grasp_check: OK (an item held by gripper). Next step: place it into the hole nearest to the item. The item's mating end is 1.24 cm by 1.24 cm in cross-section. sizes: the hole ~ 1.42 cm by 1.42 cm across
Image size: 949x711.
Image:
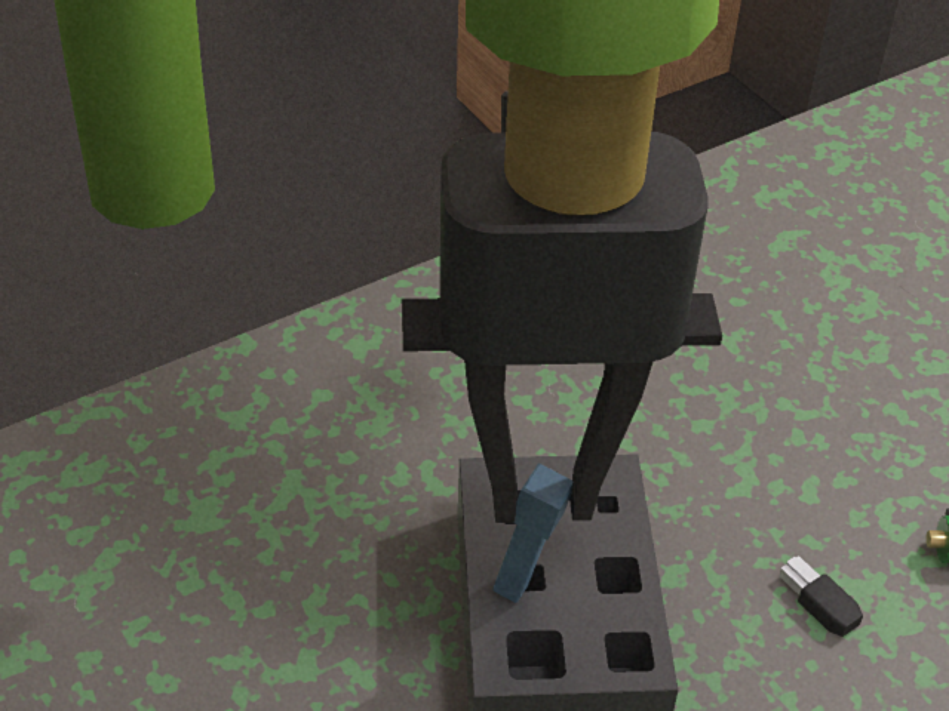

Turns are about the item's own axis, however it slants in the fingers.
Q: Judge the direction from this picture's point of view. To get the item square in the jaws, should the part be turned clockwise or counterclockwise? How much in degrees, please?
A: 29 degrees counterclockwise
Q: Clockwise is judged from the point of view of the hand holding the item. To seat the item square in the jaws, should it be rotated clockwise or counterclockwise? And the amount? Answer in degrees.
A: 29 degrees counterclockwise
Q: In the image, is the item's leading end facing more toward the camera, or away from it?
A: Away
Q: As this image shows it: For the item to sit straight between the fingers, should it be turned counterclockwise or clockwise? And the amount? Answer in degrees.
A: 29 degrees counterclockwise
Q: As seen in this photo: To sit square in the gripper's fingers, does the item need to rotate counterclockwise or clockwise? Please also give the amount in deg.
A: 29 degrees counterclockwise
